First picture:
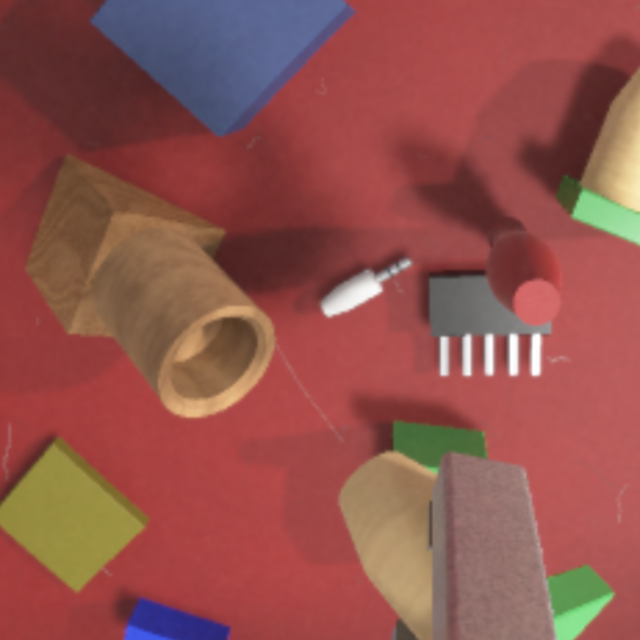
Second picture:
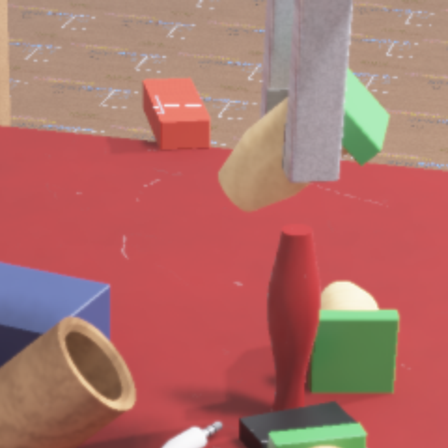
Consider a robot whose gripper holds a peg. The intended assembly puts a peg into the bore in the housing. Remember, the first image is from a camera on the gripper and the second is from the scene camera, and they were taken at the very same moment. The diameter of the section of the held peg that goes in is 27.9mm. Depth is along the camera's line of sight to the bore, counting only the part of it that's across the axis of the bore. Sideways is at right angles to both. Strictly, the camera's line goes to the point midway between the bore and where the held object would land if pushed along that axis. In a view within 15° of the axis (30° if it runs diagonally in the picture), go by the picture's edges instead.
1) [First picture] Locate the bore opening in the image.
[218, 363]
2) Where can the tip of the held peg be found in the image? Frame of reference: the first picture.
[371, 481]
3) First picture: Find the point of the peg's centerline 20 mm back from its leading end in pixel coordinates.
[426, 545]
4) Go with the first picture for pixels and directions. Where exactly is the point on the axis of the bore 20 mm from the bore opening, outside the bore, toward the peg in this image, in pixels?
[253, 403]
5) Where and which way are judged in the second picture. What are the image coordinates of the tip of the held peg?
[235, 191]
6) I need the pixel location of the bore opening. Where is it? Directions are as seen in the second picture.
[97, 363]
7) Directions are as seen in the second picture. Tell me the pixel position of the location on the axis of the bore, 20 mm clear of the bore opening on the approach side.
[137, 332]
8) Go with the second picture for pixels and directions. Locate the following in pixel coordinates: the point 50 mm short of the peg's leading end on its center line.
[344, 104]
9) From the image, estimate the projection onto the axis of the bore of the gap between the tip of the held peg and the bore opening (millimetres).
75.5 mm
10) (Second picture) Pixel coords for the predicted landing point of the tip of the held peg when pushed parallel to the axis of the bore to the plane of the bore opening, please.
[81, 311]
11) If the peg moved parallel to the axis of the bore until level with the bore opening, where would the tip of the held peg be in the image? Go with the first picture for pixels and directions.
[205, 302]
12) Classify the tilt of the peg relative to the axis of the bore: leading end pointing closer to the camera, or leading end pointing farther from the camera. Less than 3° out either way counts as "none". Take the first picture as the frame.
none
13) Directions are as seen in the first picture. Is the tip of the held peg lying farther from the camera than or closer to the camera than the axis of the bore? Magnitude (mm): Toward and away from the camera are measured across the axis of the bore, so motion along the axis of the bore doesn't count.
Closer, 22.8 mm
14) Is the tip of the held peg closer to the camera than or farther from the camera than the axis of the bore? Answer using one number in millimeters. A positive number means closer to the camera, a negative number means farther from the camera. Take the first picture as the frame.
22.8
